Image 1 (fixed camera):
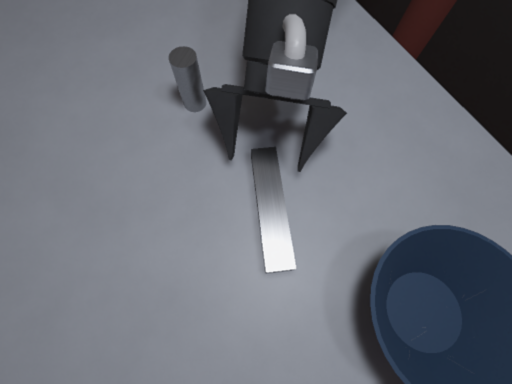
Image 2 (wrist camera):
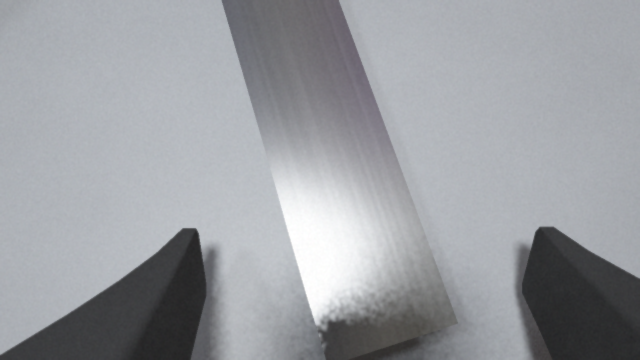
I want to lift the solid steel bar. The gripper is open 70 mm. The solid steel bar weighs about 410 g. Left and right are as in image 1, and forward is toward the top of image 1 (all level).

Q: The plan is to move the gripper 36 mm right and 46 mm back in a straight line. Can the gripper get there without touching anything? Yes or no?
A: No
